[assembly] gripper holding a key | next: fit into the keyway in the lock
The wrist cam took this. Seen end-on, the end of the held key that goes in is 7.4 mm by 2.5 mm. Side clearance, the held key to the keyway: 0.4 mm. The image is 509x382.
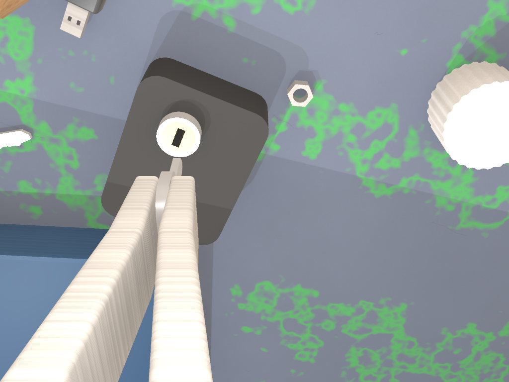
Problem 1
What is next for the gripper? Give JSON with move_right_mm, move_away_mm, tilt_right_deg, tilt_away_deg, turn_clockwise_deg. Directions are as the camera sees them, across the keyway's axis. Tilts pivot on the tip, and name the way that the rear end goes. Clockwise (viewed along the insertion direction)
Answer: {"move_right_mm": -2.5, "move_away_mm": 6.1, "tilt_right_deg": 0, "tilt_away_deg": 2, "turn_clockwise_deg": 23}
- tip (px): [178, 163]
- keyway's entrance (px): [178, 137]
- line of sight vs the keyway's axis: 27 degrees
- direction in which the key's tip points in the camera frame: [-0.01, -0.50, 0.87]
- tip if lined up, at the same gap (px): [167, 176]
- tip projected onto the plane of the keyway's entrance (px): [188, 126]
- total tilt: 2 degrees
